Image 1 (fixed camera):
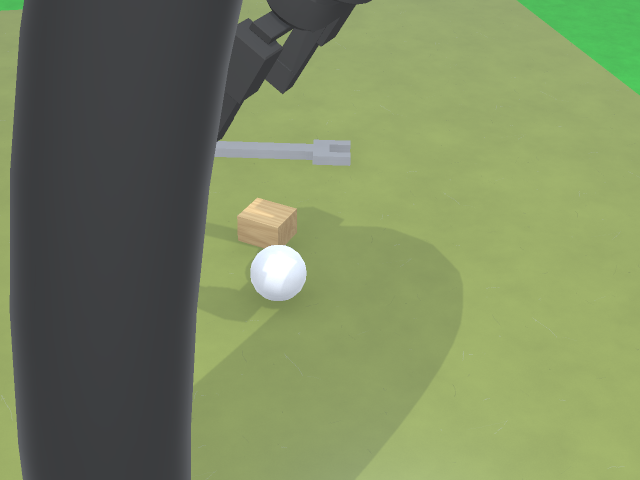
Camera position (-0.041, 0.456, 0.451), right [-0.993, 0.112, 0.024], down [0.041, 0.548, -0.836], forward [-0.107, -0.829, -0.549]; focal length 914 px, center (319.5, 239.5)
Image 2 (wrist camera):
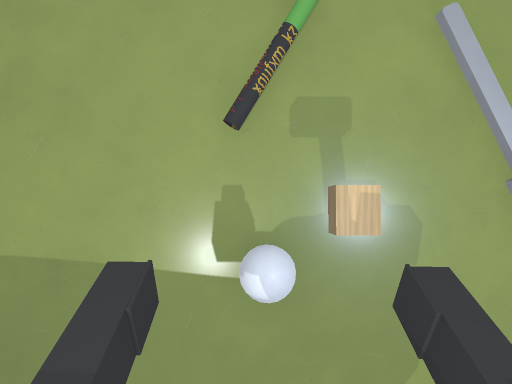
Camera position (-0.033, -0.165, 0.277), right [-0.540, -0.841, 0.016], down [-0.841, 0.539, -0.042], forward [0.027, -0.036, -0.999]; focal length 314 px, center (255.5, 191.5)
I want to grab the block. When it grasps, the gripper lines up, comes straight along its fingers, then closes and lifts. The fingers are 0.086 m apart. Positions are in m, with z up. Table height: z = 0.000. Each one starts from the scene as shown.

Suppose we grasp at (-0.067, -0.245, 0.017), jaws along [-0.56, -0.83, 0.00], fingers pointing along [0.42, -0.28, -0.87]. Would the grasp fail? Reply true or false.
false

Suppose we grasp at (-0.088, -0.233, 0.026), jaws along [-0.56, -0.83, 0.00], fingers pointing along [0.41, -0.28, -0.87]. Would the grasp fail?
No.

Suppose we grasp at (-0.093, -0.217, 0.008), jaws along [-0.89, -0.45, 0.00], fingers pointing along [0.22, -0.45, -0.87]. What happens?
It slips out as the fingers close.

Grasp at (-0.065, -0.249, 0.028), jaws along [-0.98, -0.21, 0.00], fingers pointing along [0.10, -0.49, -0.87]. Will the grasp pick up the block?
No

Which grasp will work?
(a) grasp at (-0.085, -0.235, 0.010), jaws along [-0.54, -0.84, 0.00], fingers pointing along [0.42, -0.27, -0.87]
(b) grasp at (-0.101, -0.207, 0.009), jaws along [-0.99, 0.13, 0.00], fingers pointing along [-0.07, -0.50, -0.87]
(a)

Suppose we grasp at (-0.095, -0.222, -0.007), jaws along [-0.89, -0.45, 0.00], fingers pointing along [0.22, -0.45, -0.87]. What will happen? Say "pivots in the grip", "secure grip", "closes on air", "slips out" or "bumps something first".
bumps something first

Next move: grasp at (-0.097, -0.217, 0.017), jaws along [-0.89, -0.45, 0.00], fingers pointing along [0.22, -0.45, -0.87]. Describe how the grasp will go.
It slips out as the fingers close.
